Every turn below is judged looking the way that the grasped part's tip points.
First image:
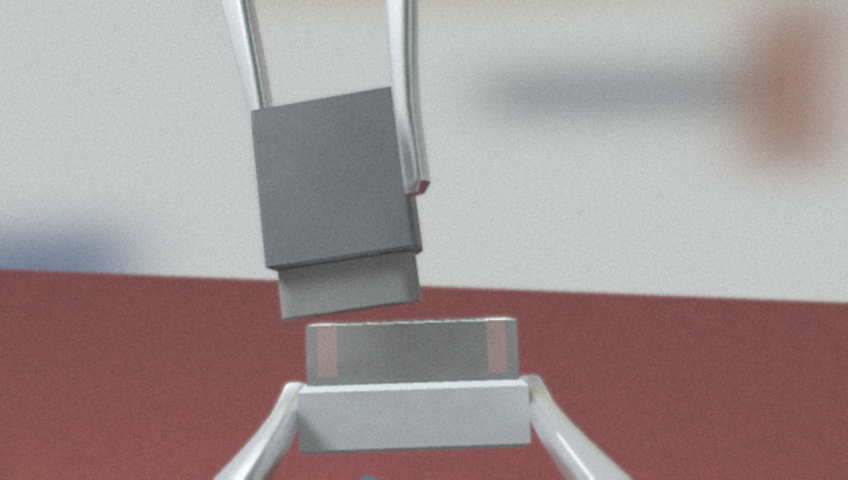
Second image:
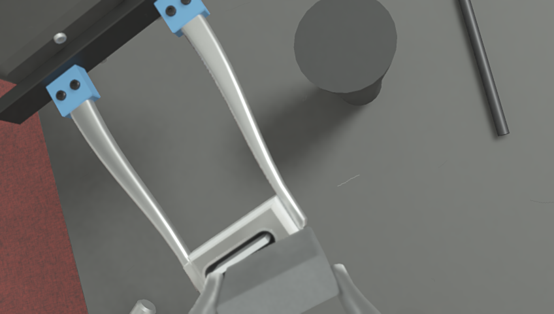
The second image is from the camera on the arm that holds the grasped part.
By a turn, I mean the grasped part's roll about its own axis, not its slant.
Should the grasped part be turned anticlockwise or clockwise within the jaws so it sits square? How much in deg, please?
24 deg clockwise
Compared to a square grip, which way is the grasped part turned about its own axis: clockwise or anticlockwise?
Anticlockwise
